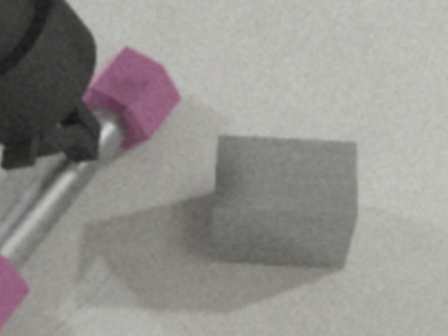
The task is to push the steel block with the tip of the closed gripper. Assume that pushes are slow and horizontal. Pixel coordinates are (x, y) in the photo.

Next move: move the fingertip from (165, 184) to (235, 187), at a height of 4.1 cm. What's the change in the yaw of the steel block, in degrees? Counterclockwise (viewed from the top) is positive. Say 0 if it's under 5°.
0
